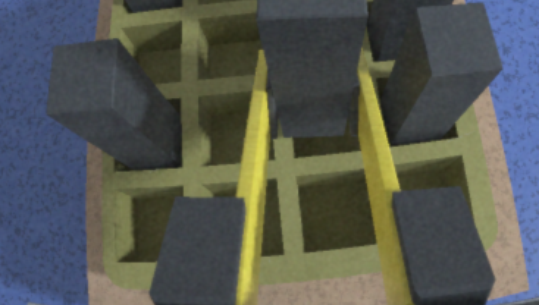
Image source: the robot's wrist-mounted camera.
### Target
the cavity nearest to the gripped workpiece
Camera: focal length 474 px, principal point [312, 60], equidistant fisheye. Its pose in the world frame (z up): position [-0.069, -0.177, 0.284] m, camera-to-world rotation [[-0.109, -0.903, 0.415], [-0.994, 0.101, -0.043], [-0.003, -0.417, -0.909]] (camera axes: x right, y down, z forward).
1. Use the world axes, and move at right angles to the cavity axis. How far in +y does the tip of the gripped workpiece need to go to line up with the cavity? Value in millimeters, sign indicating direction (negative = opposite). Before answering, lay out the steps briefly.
Move right ≈ 5.7 mm, along [-0.15, -0.99, 0.00]
Move away from the camera ≈ -0.8 mm, along [0.99, -0.15, 0.00]
y: 5.7 × -0.99 + -0.8 × -0.15 = -5.5 mm
So: -5.5

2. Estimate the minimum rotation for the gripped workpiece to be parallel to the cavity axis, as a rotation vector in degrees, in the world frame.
[0, 0, 0]

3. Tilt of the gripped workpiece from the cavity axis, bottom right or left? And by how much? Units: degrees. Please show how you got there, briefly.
Bottom at [312, 108]
50 mm back along its center line: [311, 51]
If it were straight, that would be at [311, 51]
The difference has a component of 0.2 px left
At about 3.59 px/mm, that's 0.2 / 3.59 = 0.1 mm
Its top leans asin(0.1 / 50) = 0° that way
So: 0°

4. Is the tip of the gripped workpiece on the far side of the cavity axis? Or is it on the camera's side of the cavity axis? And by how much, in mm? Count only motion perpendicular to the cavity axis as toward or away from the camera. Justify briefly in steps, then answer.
Bottom at [312, 108], cavity at [327, 118]
Gap along the axis ≈ 8.6 mm
Pushed straight in, it lands at [312, 115]
Its miss has a component of 1.9 px away from the camera
Scale that way ≈ 2.42 px/mm
Offset = 1.9 / 2.42 = 0.8 mm
So: 0.8 mm to the far side

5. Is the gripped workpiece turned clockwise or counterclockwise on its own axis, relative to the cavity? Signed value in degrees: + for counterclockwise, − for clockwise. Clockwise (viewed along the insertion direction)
-4

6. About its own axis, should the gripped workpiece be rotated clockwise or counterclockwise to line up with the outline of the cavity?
counterclockwise

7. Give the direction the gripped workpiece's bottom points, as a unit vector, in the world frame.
[0.00, 0.00, -1.00]

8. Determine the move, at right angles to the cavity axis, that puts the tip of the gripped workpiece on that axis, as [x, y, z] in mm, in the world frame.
[-1.6, -5.6, 0.0]

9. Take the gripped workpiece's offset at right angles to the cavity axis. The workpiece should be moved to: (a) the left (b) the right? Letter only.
b
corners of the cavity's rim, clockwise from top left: [286, 87], [358, 79], [369, 149], [293, 158]
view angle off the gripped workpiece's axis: 19°
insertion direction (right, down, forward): [0.00, 0.42, 0.91]
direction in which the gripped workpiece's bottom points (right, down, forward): [0.00, 0.42, 0.91]
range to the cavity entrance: 18.6 cm
